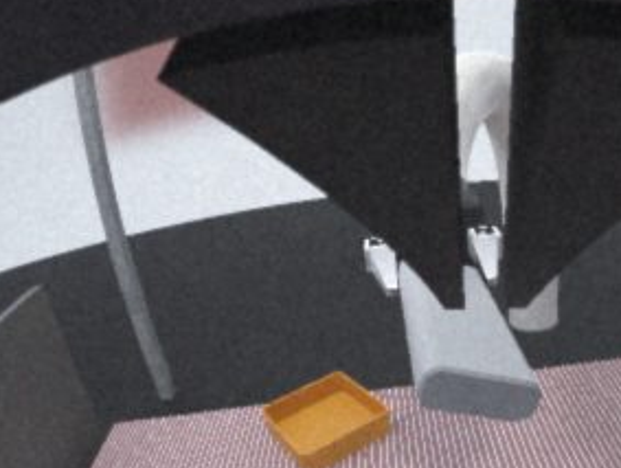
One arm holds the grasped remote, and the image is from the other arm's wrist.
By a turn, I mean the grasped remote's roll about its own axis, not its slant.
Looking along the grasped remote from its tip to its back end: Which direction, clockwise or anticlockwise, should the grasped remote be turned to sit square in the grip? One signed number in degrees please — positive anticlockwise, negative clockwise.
20
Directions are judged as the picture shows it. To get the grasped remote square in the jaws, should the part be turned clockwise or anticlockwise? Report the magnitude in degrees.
anticlockwise, 20°
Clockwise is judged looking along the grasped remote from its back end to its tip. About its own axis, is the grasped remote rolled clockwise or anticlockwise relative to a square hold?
anticlockwise
